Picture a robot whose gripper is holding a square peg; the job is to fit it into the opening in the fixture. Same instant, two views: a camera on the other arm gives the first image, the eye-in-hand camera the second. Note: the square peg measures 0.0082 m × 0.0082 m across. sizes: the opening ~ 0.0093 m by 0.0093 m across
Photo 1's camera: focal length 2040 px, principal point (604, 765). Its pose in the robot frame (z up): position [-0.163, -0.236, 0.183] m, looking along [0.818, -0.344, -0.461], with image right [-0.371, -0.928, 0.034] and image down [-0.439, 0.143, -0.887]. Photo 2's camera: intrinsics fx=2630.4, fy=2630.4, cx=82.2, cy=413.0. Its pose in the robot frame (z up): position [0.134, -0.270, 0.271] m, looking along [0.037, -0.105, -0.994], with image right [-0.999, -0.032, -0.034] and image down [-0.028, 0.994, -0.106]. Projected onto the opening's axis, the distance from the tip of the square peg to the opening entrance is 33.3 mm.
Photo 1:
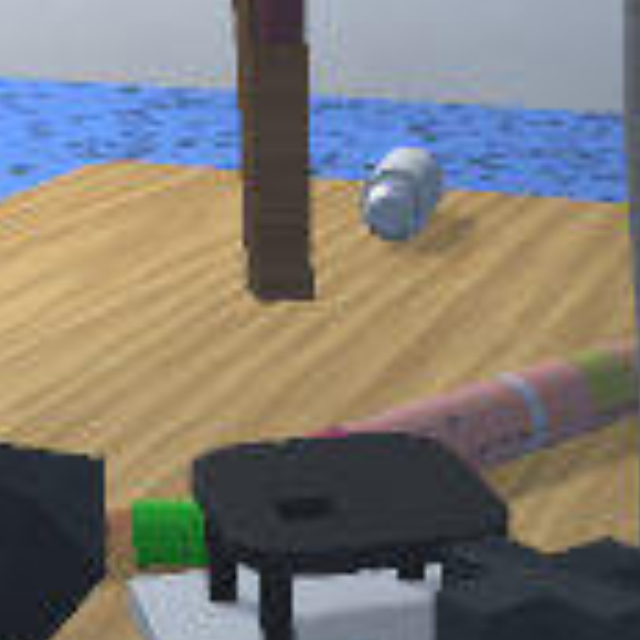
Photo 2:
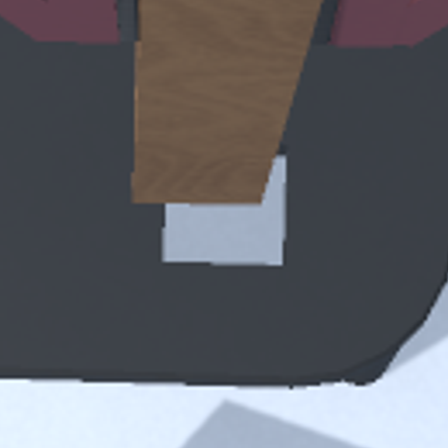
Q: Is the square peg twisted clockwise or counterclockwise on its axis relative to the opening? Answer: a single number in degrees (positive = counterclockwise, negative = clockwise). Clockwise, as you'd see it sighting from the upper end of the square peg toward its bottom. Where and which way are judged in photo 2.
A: +1

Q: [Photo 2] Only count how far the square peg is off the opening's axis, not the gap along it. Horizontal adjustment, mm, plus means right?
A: 2.5 mm

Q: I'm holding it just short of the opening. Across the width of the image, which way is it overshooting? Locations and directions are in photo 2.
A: To the left.

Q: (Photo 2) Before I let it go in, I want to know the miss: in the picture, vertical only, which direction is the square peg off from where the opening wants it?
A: Down

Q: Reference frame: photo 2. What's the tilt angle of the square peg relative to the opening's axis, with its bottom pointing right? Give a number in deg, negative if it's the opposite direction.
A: -1
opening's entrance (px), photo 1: (306, 508)
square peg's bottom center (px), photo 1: (279, 293)
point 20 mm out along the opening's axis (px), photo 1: (302, 383)
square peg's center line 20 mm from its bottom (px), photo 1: (275, 157)
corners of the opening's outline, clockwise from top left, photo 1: (269, 501), (328, 495), (343, 515), (284, 521)
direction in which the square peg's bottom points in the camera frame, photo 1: [-0.04, 0.88, 0.48]
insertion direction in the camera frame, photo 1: [-0.03, 0.89, 0.46]
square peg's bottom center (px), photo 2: (197, 141)
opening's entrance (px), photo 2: (225, 203)
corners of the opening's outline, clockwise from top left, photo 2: (167, 141), (288, 145), (284, 265), (162, 261)
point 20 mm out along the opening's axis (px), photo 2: (231, 149)
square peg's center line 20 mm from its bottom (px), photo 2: (209, 66)
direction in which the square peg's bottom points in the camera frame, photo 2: [0.01, 0.11, 0.99]
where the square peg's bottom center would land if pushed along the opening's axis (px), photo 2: (193, 232)
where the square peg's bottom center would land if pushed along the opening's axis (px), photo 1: (288, 504)
